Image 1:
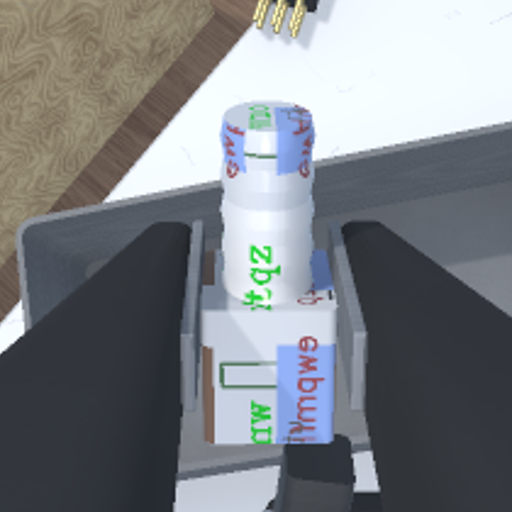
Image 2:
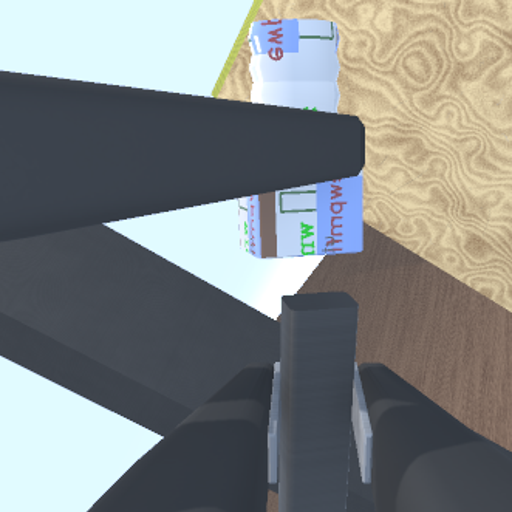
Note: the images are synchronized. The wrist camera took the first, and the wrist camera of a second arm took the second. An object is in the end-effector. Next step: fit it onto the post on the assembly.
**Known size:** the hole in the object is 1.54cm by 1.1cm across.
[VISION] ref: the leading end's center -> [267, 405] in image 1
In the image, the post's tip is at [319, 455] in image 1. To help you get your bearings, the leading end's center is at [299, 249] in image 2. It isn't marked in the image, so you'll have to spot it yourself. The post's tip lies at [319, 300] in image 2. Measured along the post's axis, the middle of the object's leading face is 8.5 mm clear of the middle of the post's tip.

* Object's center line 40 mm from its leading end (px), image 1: [267, 142]
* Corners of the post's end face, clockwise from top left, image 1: [285, 427], [349, 435], [356, 486], [286, 477]
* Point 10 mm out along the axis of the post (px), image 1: [329, 397]
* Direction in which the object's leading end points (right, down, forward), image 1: [0.01, 0.94, 0.35]
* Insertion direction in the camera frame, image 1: [-0.12, 0.93, 0.34]
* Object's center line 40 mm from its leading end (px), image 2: [294, 45]
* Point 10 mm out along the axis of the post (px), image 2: [321, 253]
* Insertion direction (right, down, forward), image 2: [-0.02, 0.91, 0.42]
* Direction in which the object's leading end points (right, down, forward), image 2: [0.03, 0.95, 0.31]
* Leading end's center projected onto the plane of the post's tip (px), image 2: [298, 287]
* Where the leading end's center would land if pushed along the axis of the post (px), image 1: [259, 455]

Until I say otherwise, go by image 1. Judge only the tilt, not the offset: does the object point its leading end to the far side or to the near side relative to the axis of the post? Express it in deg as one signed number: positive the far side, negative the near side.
2

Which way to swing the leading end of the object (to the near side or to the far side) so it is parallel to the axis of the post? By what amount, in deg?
Near side, 2°

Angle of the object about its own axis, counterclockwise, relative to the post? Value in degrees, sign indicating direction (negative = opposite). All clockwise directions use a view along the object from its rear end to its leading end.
1

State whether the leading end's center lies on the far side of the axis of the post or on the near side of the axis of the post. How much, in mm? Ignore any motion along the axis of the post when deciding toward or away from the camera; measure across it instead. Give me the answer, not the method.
Near side, 2.8 mm

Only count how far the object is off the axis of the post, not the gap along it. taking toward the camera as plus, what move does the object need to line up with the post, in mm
-2.8 mm

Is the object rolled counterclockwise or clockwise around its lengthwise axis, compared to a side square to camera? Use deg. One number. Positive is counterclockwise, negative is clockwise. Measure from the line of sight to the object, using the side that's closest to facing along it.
1

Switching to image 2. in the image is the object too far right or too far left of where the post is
too far left

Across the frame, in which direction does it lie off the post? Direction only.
left
